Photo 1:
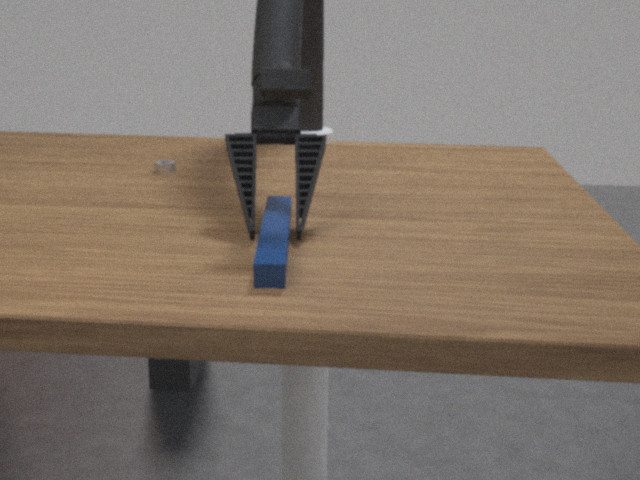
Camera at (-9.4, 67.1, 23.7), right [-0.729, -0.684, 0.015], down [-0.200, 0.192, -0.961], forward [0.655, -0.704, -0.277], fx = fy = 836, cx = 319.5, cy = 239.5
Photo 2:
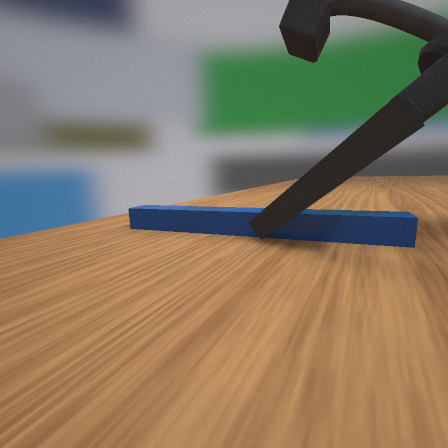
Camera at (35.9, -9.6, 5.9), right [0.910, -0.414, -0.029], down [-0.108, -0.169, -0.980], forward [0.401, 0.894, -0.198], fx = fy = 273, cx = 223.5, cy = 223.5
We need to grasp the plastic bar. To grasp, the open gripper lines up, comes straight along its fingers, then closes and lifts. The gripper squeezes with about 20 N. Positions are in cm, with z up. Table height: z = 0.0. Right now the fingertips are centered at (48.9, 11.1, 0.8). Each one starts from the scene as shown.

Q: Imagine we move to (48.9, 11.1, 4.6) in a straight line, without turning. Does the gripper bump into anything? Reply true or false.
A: false

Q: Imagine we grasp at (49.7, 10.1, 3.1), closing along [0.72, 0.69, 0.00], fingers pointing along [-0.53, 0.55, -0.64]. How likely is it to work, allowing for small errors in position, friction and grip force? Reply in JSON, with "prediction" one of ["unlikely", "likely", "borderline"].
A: {"prediction": "unlikely"}

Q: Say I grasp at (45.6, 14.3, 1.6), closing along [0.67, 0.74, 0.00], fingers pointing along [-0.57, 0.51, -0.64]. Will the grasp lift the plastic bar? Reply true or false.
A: true

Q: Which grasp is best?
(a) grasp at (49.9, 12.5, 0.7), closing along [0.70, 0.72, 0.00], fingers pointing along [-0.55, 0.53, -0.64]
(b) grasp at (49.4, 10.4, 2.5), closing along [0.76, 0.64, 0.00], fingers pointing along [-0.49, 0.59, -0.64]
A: (b)

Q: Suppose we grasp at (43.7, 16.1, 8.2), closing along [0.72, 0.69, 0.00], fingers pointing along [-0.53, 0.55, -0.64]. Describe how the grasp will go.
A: The fingers miss it, and close on air.

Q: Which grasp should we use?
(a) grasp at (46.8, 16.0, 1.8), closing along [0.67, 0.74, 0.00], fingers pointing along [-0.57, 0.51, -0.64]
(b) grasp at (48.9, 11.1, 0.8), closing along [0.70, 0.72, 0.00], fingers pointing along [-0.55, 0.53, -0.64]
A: (b)
